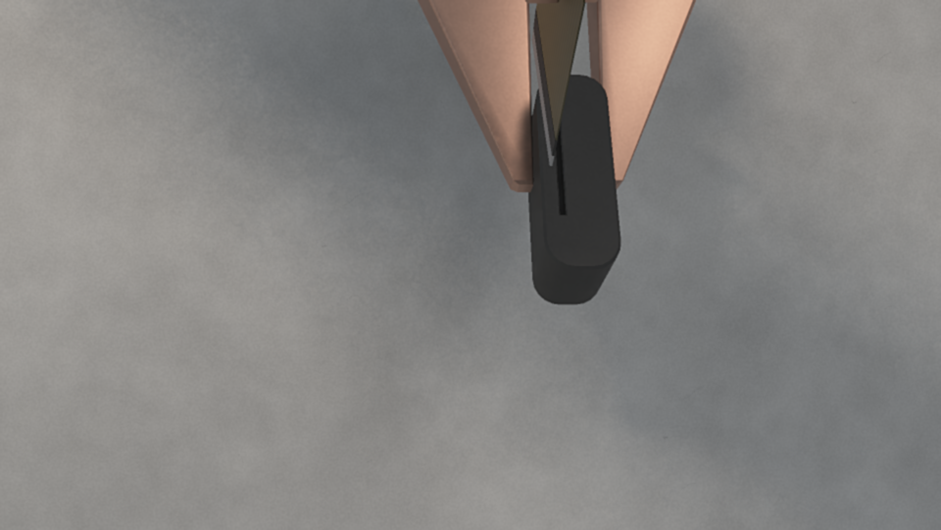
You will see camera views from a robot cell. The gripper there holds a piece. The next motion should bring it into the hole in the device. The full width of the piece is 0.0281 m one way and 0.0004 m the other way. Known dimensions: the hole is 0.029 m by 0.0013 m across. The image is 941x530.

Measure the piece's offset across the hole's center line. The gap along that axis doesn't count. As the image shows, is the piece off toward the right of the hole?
No

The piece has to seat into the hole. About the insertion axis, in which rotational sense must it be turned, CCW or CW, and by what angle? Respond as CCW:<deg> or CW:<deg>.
CW:4.4

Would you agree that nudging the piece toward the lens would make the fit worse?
Yes

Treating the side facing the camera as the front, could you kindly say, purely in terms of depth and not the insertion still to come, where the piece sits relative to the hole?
In front of it

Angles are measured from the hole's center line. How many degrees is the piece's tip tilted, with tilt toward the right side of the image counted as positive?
1.5°

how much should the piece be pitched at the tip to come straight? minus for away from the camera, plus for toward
+2.1°
